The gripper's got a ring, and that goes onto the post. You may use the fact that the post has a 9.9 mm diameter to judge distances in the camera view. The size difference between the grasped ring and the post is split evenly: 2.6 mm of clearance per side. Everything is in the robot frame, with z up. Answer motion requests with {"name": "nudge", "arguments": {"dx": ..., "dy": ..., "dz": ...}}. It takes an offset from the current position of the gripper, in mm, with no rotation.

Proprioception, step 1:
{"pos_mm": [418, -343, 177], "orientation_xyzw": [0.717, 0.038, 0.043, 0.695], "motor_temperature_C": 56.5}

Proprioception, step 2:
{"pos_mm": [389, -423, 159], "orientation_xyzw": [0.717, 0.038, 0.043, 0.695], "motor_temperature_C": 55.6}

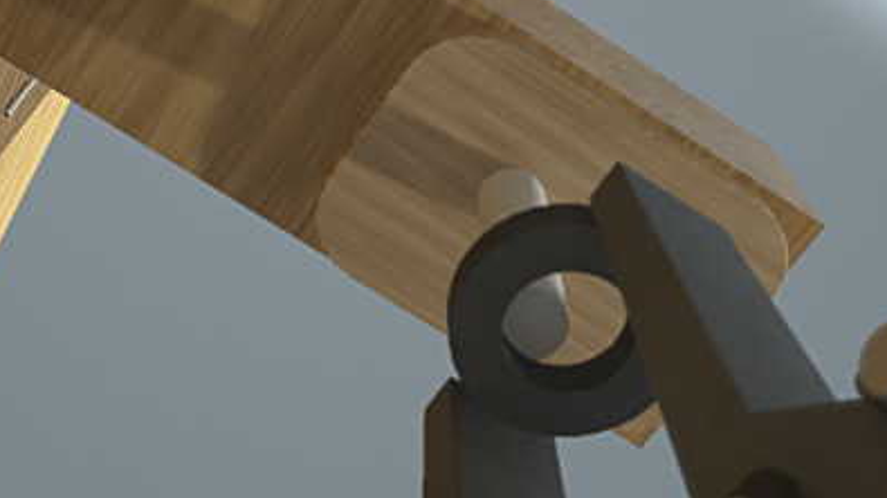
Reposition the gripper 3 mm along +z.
{"name": "nudge", "arguments": {"dx": 0, "dy": 0, "dz": 3}}

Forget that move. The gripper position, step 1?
[418, -343, 177]

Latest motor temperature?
55.6 C
